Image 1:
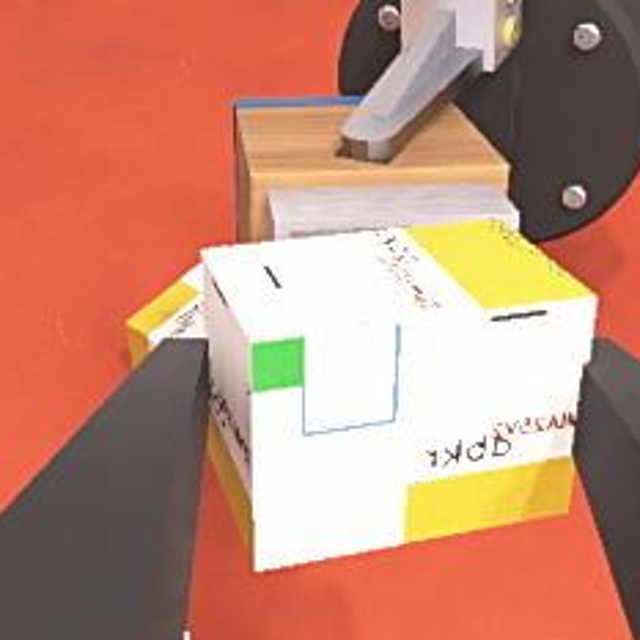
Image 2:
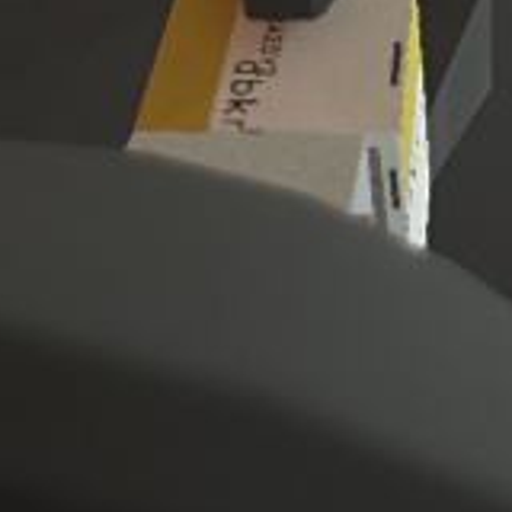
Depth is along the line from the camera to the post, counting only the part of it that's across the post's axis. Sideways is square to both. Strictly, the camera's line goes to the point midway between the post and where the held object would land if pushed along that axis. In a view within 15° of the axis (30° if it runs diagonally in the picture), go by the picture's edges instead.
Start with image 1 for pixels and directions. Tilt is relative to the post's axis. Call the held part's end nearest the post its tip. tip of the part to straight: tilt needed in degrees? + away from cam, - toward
+4°
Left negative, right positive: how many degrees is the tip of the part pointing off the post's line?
-9°
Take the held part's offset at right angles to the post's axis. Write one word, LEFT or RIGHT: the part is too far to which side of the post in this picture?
LEFT
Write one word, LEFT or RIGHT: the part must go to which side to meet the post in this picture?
RIGHT
